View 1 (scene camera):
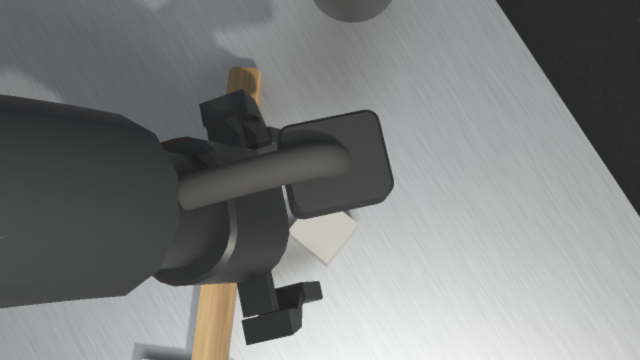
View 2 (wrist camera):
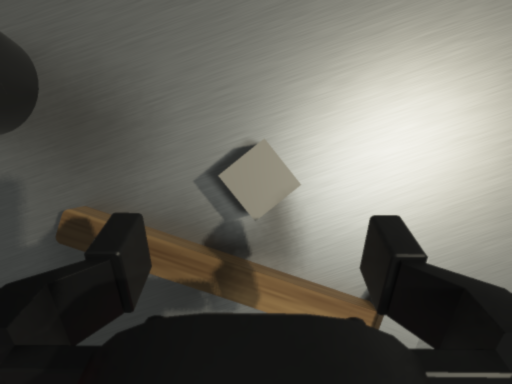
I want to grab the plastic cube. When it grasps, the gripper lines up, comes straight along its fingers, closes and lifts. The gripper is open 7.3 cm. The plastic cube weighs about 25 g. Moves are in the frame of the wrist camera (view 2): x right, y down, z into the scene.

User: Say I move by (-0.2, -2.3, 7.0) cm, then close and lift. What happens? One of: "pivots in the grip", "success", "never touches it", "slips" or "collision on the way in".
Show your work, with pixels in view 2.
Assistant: Open fingertips: (185, 180) and (318, 182)
Their height above the table: 1.9 cm
Way in: clear.
The fingers overlap it by 1.8 cm from their tips.
Width at the pads: 4.1 cm
Once gripped, the pads press on it head-on.
Weight: about 25 g
Center of mass: (259, 179)
The pads can hold that.
Answer: success
